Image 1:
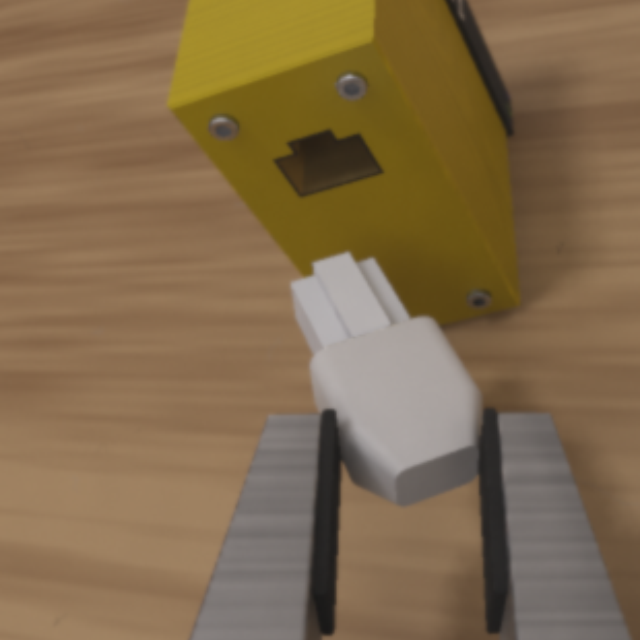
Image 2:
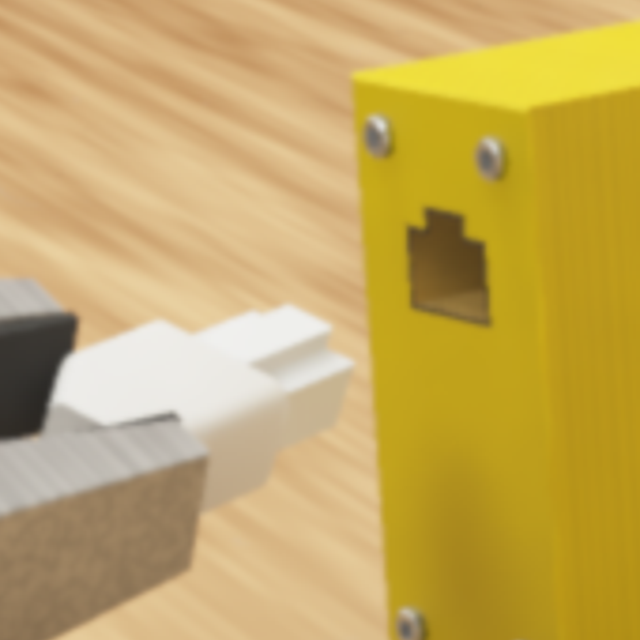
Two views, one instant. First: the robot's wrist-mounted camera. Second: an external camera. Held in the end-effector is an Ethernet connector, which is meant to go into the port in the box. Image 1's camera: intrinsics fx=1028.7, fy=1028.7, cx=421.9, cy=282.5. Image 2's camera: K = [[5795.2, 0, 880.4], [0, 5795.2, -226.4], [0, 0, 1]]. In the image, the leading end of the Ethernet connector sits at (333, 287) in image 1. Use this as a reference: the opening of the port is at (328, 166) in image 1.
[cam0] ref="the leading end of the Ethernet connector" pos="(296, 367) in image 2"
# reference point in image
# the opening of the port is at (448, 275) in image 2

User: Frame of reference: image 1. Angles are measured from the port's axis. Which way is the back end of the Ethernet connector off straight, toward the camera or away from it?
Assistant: Toward the camera, by 12.3°.
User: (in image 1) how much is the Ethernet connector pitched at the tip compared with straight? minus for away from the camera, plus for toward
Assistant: -12.3°
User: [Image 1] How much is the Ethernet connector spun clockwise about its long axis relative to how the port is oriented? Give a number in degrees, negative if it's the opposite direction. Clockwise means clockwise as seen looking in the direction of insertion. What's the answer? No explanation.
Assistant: 22.4
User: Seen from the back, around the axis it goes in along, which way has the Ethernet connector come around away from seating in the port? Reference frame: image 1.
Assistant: Clockwise
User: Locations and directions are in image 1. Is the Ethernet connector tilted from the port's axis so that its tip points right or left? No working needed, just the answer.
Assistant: left
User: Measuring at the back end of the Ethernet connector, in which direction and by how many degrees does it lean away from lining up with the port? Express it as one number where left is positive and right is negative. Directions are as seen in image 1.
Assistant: -21.5°
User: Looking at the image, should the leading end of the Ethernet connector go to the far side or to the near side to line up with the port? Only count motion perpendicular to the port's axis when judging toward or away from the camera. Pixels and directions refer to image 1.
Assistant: near side
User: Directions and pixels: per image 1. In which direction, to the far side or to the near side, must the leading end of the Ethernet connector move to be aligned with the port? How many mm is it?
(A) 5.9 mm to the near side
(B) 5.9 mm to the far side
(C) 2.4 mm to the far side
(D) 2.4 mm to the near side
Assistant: A
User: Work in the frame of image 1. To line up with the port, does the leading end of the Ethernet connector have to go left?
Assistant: yes
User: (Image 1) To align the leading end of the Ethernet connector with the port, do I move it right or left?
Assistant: left
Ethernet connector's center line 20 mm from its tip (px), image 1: (389, 388)
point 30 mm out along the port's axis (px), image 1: (317, 341)
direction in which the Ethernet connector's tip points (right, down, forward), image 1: [-0.40, -0.61, 0.69]
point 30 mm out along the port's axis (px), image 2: (179, 332)
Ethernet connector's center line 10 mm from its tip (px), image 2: (238, 392)
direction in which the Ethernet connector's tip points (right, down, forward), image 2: [0.44, -0.13, 0.89]
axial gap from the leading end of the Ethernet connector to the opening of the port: 16.8 mm
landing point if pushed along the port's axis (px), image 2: (444, 335)
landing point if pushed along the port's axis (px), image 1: (338, 196)
